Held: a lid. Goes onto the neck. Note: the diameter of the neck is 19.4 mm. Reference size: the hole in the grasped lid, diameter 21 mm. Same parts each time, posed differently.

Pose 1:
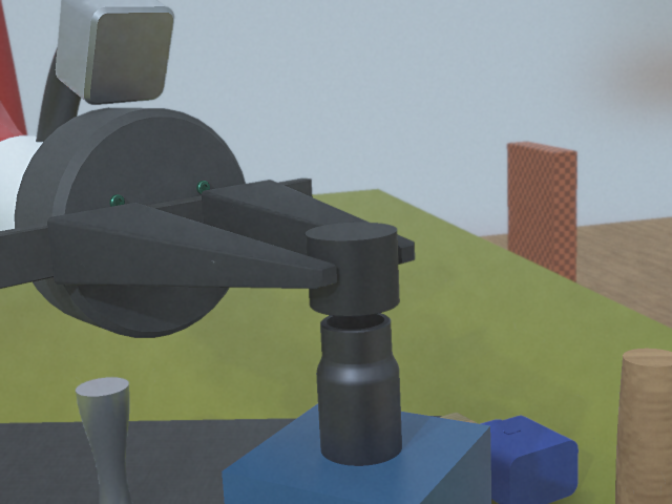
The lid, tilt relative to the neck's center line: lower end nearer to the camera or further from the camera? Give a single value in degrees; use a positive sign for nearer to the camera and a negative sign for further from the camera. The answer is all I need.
0

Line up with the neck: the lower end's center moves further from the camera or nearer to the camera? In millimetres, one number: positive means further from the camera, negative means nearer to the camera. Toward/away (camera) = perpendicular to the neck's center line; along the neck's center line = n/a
0.0

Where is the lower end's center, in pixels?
(354, 303)

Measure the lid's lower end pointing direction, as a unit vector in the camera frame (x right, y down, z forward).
[0.05, 0.97, 0.22]

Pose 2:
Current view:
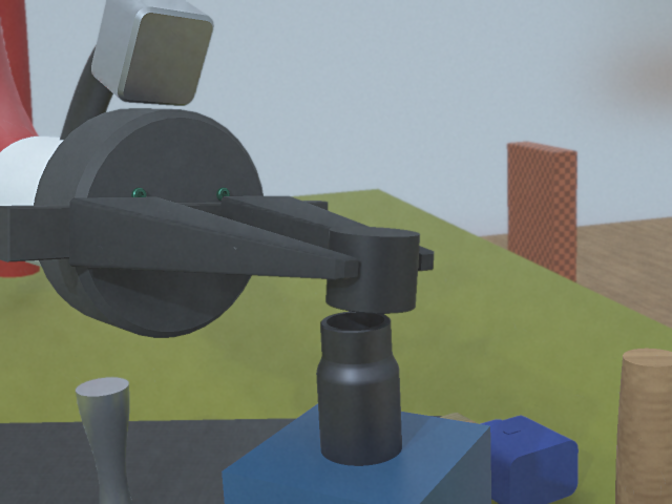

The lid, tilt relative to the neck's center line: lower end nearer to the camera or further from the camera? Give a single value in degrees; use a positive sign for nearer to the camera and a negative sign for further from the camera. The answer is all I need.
5

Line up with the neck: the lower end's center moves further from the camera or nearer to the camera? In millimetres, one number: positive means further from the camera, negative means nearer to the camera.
-0.5

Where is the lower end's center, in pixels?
(370, 305)

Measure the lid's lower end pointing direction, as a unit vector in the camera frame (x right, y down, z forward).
[-0.05, 0.99, 0.13]

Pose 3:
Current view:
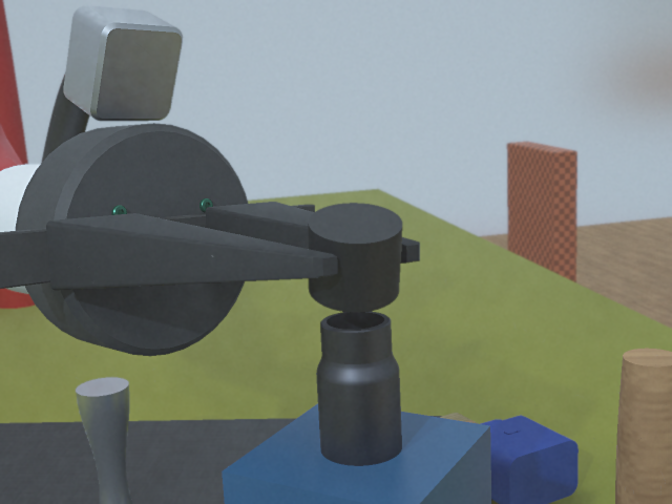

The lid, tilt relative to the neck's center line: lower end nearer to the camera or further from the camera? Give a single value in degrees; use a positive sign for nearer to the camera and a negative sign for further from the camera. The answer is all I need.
-15

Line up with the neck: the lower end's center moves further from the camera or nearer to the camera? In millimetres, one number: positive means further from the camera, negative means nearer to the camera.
0.3

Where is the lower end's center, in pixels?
(353, 289)

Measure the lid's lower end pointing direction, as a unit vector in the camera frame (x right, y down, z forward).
[-0.01, 0.89, 0.46]

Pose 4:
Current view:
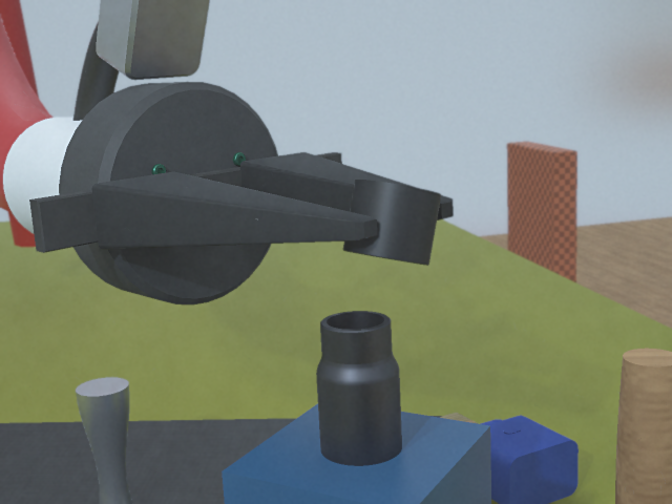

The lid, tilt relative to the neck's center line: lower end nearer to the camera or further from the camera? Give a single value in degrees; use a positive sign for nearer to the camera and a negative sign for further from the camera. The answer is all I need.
12

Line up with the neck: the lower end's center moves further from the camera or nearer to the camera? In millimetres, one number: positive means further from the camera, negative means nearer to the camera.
-11.0

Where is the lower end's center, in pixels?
(385, 258)

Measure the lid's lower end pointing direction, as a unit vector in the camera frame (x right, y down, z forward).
[-0.17, 0.99, 0.01]

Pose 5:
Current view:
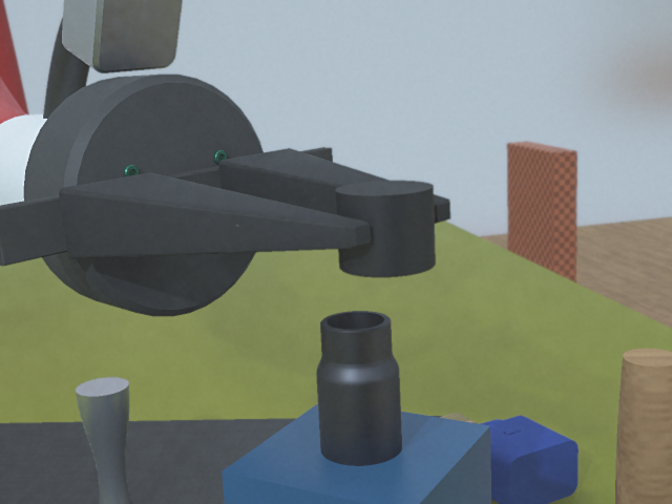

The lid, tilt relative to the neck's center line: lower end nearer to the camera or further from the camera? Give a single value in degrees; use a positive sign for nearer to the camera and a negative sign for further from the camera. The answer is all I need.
0

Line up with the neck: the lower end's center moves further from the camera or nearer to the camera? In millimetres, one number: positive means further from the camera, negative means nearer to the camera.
12.3

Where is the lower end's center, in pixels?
(387, 265)

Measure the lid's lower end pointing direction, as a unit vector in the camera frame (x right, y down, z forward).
[0.05, 0.97, 0.22]

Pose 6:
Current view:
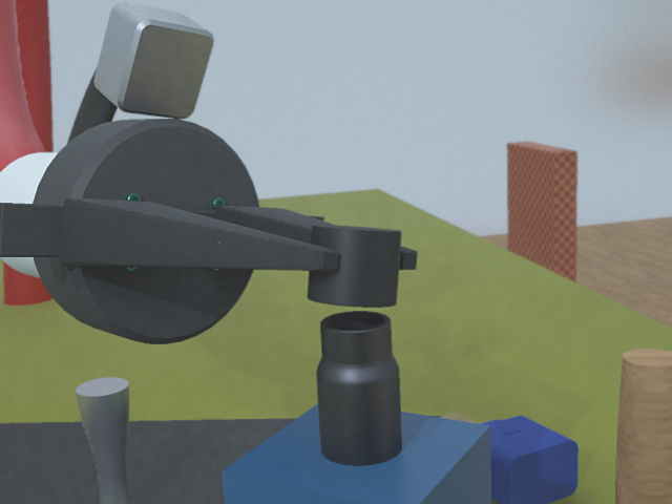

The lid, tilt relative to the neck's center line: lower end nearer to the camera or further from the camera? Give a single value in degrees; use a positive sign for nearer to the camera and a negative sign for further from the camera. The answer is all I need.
9

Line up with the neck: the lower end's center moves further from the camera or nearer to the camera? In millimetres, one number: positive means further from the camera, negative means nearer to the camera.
-2.1

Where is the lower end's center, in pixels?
(351, 301)

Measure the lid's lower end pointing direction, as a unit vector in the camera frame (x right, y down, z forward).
[-0.07, 1.00, 0.06]

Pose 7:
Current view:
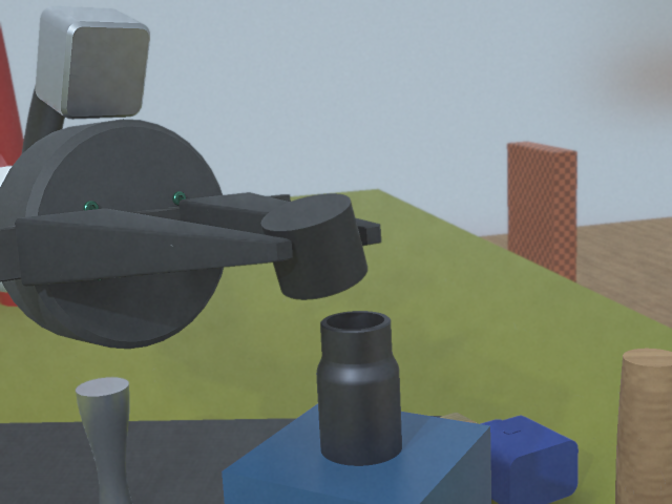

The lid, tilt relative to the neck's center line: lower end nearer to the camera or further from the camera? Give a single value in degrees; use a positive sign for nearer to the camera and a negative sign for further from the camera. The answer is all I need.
-9

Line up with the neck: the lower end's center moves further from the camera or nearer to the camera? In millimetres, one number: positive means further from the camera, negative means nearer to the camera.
-2.6

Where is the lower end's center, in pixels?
(324, 279)

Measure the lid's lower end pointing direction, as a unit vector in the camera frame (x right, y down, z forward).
[0.24, 0.90, 0.37]

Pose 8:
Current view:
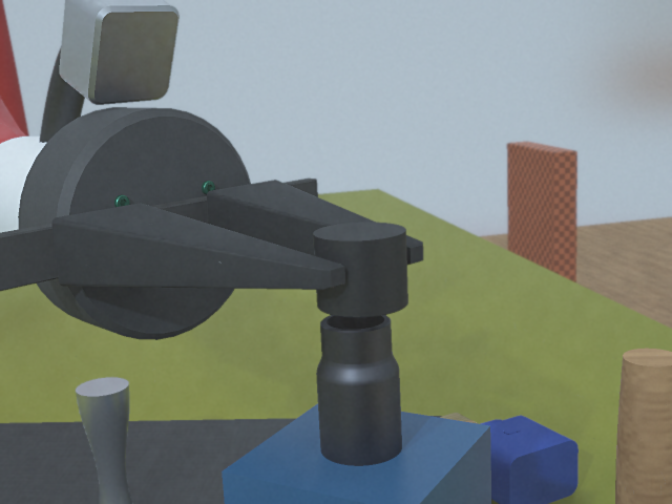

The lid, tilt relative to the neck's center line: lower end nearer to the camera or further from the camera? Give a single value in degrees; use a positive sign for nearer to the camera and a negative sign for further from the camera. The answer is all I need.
0

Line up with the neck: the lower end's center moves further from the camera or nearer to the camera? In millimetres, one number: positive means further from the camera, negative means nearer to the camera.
2.5

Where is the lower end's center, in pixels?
(362, 304)

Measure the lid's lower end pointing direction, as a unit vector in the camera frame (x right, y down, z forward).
[0.05, 0.97, 0.22]
